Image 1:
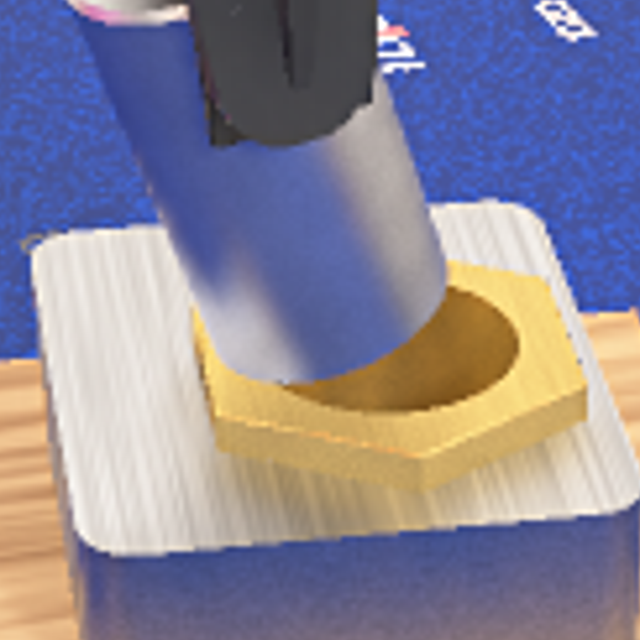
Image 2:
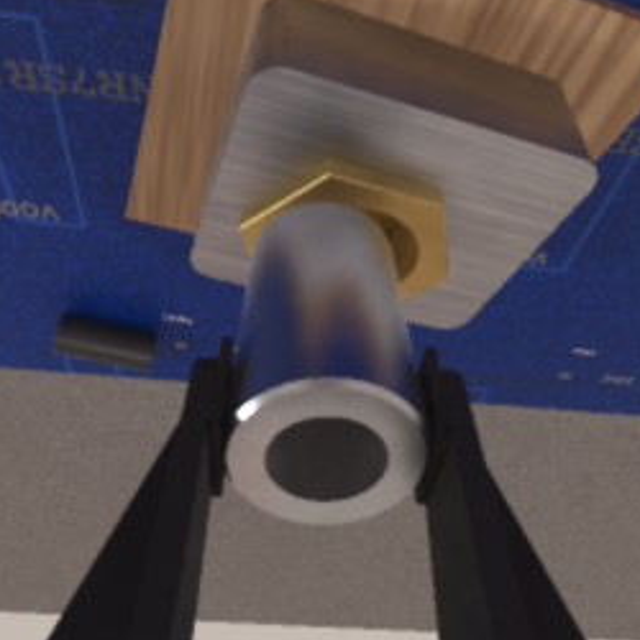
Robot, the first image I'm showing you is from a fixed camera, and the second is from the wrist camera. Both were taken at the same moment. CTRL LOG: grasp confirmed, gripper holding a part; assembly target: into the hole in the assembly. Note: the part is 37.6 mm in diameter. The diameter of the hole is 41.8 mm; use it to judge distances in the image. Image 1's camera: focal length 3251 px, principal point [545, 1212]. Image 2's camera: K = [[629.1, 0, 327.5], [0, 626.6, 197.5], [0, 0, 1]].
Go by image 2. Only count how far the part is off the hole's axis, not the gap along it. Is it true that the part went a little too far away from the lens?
No
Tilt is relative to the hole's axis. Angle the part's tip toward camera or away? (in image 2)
toward
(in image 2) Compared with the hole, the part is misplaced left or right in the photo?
Left
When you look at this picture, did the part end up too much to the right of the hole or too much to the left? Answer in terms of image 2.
left
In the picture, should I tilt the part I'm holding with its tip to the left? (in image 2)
No
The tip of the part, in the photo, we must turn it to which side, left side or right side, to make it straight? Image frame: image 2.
right
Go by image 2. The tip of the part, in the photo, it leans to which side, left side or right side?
left
